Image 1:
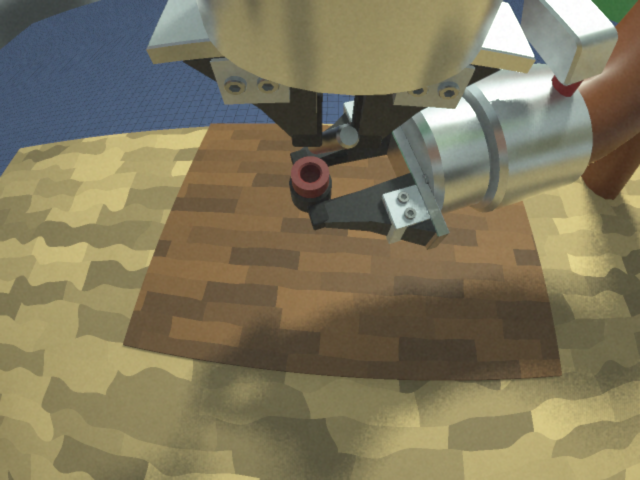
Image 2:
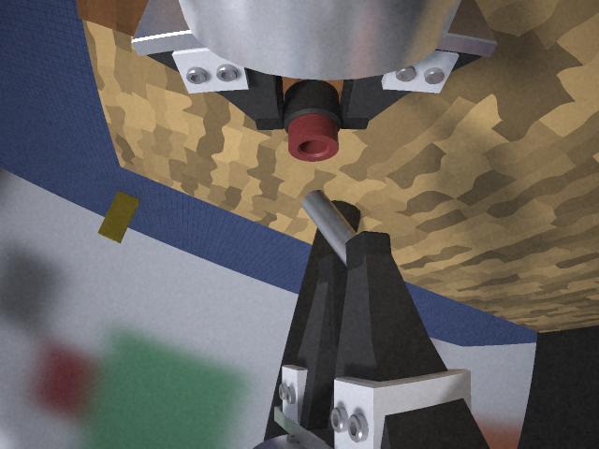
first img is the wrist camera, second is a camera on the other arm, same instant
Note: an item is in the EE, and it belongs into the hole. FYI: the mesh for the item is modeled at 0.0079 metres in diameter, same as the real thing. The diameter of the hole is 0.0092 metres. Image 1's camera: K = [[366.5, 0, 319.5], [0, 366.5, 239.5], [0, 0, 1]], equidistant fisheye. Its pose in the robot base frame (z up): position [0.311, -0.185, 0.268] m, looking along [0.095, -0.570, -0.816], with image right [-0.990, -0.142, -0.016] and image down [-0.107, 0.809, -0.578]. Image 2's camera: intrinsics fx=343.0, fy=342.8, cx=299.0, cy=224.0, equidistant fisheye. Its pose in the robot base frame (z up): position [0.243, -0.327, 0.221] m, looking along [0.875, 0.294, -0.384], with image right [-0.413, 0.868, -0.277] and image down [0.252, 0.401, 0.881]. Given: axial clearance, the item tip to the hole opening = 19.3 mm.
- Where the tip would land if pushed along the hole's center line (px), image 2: x=309, y=143
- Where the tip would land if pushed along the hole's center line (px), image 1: x=316, y=168
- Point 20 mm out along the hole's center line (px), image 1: x=308, y=148
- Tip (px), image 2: x=311, y=197

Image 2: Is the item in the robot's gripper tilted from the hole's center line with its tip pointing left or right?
Left

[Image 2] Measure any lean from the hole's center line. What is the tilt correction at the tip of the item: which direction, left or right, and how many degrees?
Right, 31.4°

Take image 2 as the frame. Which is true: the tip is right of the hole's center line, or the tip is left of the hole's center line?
Left

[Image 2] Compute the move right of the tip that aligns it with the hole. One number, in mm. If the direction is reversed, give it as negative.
1.3
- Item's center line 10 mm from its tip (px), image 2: x=329, y=221
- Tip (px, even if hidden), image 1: x=316, y=144
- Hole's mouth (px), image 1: x=310, y=172

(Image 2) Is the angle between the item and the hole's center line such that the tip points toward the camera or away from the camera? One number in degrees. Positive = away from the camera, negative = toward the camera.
9.6

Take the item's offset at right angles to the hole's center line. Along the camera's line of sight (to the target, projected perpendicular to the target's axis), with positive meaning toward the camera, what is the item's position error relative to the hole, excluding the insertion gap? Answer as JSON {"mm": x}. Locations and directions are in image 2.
{"mm": 3.5}
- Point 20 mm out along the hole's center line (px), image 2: x=315, y=203
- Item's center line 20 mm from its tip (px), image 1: x=333, y=139
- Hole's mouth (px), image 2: x=313, y=149
